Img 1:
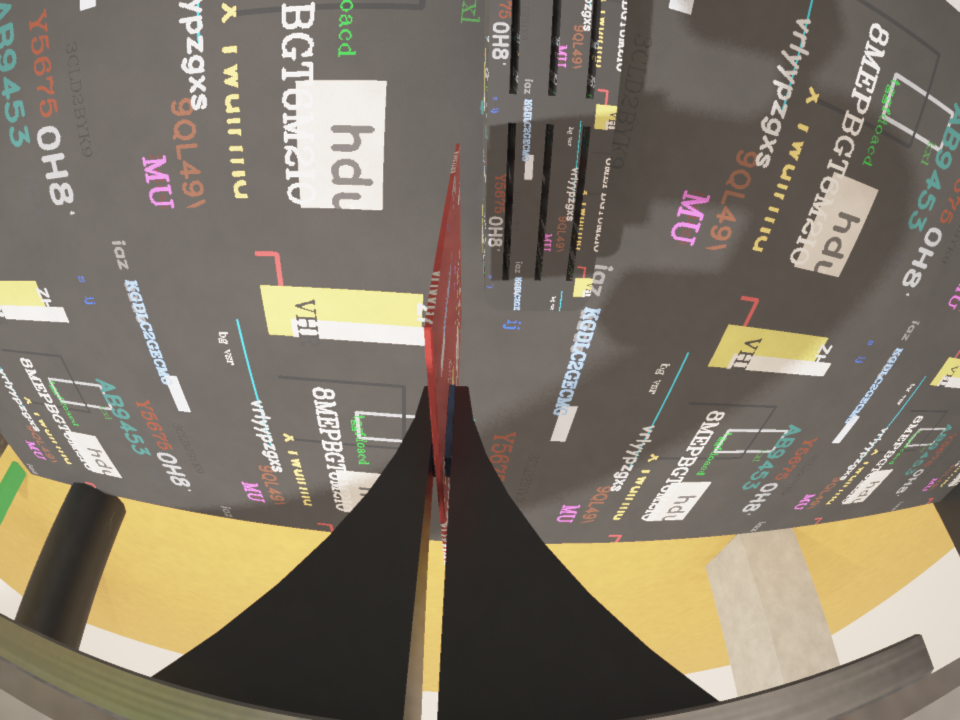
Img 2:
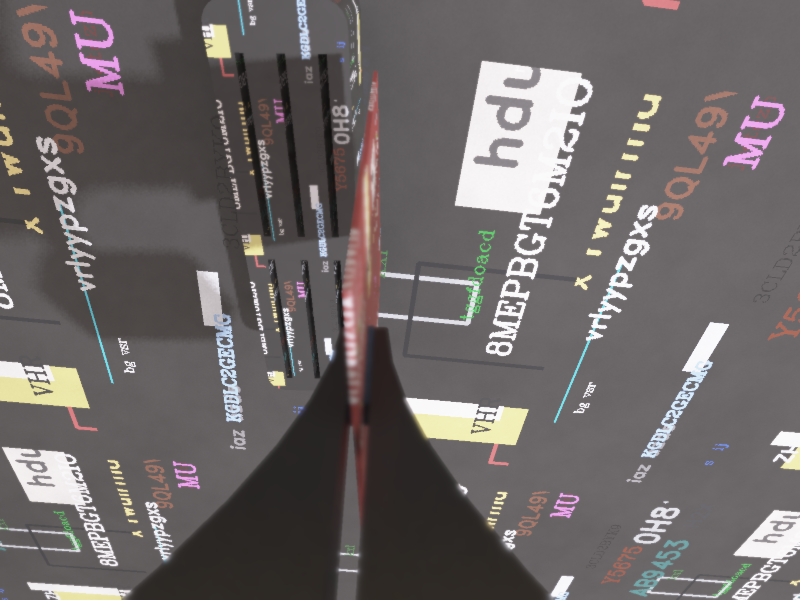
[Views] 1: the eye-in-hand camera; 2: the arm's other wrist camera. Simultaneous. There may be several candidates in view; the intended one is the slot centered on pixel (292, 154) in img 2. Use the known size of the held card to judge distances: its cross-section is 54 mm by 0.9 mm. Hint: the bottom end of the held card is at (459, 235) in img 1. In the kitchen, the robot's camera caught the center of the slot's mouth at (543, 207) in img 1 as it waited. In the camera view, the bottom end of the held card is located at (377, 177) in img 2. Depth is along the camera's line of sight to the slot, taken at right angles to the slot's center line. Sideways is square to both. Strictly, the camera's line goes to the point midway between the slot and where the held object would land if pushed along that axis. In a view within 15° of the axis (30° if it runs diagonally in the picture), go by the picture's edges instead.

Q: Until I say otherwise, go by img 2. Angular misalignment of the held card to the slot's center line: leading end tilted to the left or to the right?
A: left

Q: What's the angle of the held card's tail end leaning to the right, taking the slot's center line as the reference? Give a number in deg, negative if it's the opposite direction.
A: 2

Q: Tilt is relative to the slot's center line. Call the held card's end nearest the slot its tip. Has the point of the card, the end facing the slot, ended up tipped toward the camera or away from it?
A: Toward the camera

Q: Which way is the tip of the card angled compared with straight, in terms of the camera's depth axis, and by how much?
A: Toward the camera, 2°

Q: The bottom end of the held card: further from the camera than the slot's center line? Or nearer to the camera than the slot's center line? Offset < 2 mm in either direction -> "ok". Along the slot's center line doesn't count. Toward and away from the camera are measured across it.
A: nearer
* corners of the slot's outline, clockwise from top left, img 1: (546, 124), (554, 124), (540, 280), (534, 280)
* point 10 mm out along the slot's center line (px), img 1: (548, 220)
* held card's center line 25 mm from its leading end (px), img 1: (455, 277)
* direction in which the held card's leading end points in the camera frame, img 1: [0.00, -0.62, 0.79]
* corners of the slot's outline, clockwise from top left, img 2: (276, 53), (285, 53), (305, 237), (297, 236)
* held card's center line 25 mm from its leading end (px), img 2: (374, 224)
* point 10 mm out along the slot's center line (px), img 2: (285, 166)
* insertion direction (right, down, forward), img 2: [0.02, -0.58, 0.82]
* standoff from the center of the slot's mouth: 19 mm
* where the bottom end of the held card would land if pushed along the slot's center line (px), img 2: (381, 153)
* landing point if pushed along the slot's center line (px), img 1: (460, 209)
